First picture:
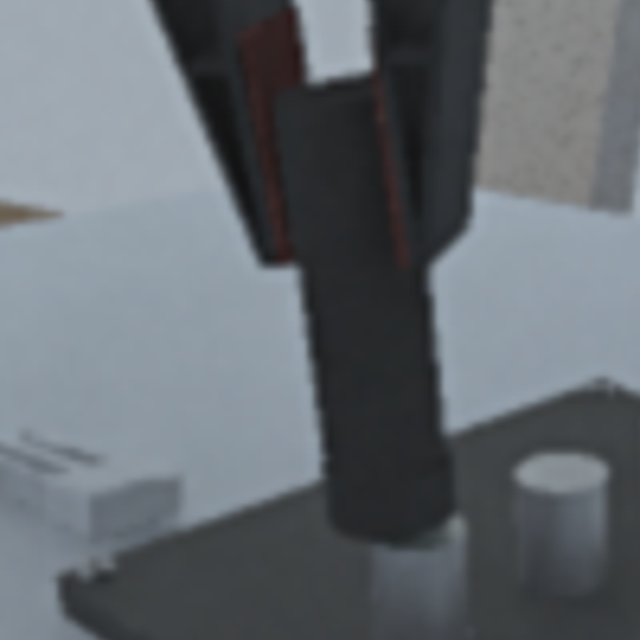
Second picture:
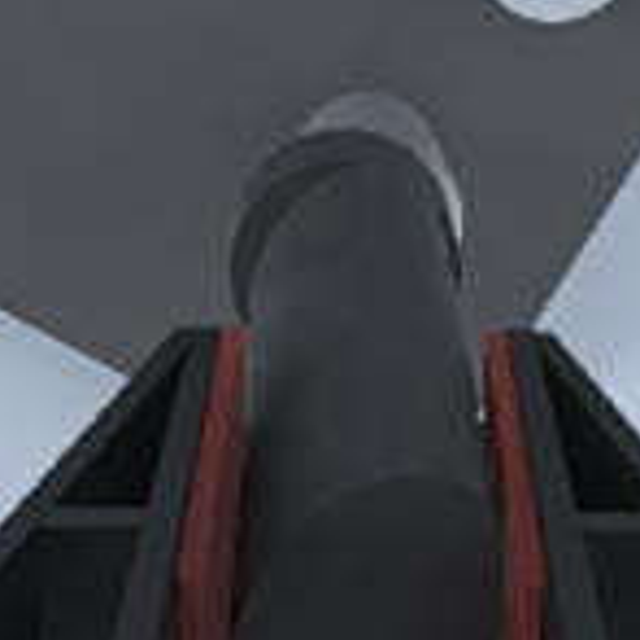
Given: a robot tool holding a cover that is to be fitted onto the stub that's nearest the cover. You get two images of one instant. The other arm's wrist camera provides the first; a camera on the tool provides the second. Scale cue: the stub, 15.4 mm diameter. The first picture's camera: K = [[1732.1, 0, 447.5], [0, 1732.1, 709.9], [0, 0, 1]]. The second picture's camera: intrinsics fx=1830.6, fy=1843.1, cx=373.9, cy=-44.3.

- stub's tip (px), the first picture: x=416, y=529
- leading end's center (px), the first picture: x=392, y=513
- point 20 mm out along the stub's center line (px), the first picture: x=411, y=410
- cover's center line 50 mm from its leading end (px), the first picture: x=356, y=198
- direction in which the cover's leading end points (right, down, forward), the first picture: [0.09, 0.84, 0.54]
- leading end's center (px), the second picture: x=343, y=233
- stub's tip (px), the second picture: x=382, y=222
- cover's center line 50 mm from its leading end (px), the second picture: x=360, y=501
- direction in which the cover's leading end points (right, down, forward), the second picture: [-0.04, -0.21, 0.98]
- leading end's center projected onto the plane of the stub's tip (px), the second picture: x=341, y=225
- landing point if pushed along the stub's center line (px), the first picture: x=393, y=527
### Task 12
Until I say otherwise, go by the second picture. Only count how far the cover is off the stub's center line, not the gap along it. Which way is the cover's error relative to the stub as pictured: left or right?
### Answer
Left
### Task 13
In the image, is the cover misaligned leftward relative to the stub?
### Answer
Yes
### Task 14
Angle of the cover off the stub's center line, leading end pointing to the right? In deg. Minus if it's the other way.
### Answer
3
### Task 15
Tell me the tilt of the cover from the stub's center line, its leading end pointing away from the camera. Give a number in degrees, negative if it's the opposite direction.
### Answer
-1
